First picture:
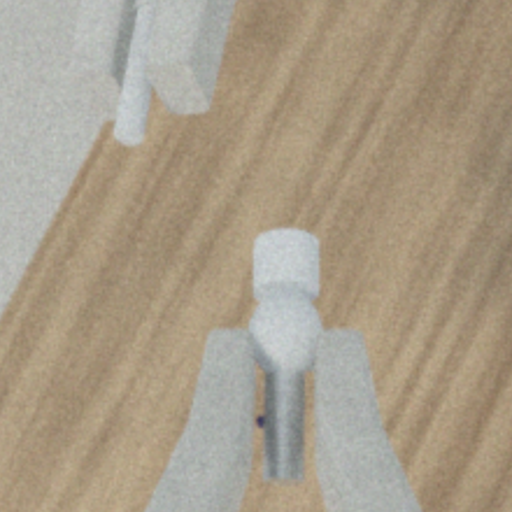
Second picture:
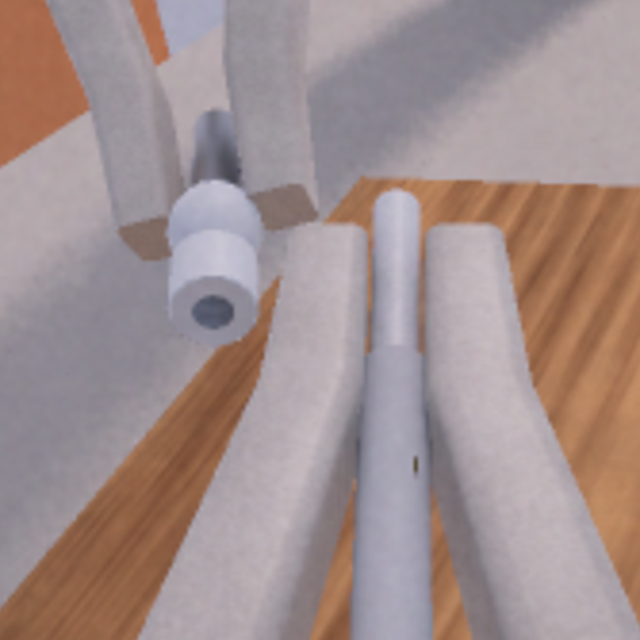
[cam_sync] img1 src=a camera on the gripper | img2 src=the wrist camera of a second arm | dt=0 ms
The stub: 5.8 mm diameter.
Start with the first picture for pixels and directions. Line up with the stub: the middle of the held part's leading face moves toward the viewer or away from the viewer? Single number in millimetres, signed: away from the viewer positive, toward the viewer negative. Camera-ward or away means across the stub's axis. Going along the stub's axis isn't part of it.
-15.0
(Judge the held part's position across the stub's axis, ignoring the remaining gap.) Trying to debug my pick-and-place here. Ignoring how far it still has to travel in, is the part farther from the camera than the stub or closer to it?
Farther
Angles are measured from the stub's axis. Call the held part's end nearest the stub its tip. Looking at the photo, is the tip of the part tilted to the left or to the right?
To the left.
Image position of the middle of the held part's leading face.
(286, 242)
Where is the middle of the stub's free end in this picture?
(128, 136)
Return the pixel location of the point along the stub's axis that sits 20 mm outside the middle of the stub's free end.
(111, 227)
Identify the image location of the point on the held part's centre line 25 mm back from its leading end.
(285, 355)
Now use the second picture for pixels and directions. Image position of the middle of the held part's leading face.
(213, 312)
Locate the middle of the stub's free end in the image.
(396, 208)
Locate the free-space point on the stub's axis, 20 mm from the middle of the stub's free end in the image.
(397, 119)
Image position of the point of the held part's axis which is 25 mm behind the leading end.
(215, 214)
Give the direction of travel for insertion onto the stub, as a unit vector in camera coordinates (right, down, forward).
[-0.08, 0.67, -0.74]
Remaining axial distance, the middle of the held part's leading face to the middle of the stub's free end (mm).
9.8 mm
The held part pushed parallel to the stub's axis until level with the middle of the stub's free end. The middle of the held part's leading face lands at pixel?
(206, 358)
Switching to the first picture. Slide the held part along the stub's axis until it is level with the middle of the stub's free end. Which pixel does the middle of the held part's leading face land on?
(291, 201)
